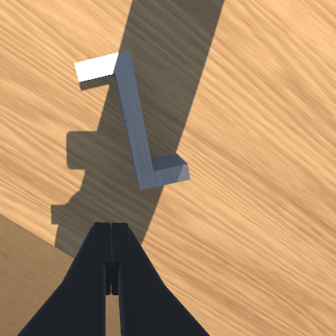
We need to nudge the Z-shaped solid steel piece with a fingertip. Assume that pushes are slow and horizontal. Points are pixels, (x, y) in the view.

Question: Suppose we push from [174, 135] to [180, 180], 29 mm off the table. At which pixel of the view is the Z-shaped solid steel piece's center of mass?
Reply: [133, 121]

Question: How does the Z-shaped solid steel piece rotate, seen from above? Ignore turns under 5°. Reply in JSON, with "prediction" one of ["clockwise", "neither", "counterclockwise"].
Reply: {"prediction": "clockwise"}
